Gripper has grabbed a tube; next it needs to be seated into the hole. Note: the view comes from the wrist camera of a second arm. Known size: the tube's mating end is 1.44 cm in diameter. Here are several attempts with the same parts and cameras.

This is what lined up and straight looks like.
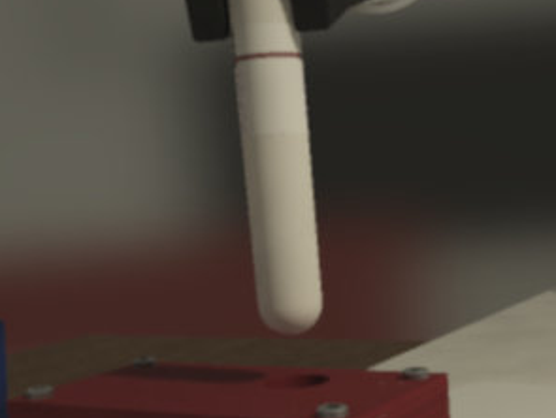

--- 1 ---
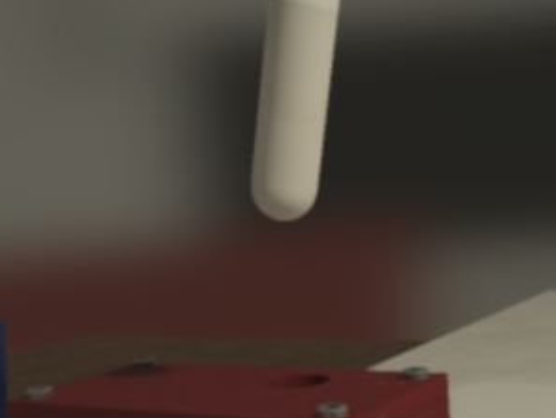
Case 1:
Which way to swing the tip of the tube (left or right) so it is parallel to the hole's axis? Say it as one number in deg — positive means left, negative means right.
-11
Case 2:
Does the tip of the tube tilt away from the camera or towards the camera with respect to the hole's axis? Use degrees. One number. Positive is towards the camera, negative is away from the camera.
-3
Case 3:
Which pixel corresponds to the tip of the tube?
(280, 219)

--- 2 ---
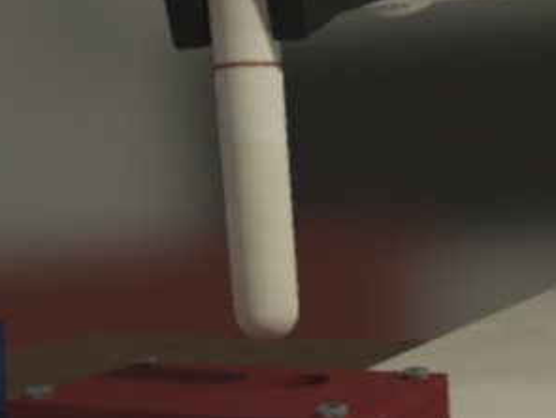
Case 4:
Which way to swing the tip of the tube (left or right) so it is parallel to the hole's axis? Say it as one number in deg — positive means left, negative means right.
-1
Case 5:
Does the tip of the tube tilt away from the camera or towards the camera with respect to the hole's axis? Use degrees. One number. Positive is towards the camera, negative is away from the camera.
0
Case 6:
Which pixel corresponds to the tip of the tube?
(268, 340)

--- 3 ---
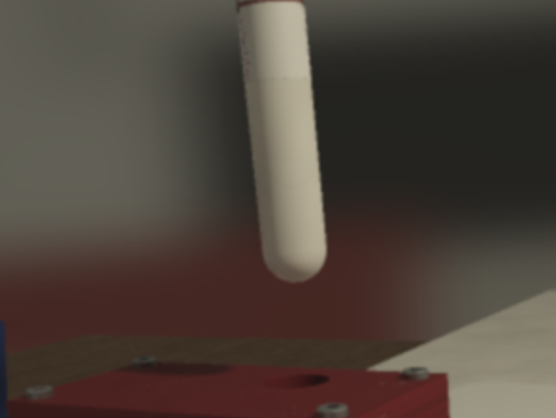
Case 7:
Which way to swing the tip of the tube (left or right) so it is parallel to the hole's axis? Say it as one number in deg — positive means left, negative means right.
1
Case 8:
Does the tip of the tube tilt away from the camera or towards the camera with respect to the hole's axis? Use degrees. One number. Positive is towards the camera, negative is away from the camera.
1
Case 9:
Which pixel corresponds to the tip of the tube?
(297, 281)

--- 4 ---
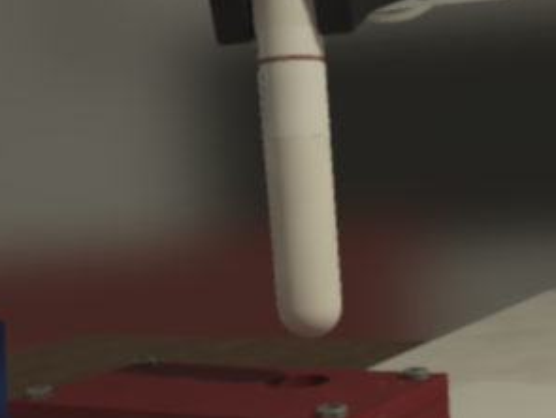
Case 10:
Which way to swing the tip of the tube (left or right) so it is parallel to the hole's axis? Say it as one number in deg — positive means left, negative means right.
-1
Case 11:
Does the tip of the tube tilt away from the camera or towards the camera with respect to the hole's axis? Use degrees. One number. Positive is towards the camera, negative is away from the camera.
2
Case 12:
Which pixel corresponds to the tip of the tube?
(311, 336)

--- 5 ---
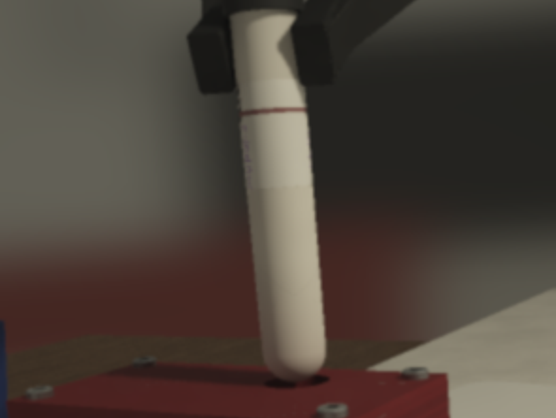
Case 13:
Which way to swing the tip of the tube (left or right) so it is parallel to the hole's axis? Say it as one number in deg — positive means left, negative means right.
0
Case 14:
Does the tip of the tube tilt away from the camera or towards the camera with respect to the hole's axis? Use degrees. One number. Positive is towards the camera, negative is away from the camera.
0
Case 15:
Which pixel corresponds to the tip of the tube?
(296, 380)

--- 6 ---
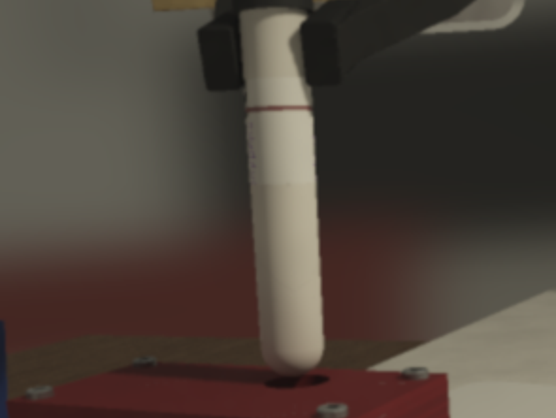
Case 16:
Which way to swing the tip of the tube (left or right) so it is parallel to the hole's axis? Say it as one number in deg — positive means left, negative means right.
-2
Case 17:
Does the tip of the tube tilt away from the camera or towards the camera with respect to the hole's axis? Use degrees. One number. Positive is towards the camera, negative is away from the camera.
-1
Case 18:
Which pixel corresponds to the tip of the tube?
(293, 375)

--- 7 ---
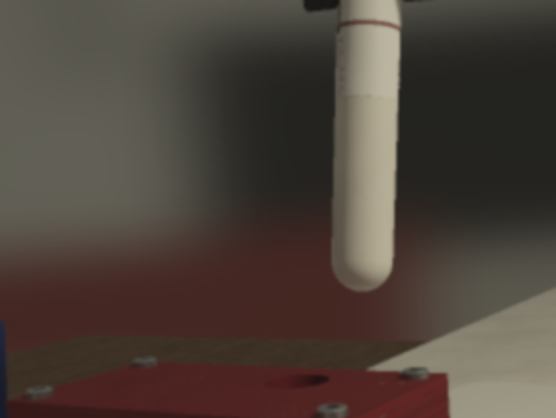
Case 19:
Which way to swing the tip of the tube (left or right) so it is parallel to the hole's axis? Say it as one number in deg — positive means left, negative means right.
-6
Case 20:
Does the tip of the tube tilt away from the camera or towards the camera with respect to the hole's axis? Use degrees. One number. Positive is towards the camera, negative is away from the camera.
5
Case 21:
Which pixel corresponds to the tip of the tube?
(361, 290)
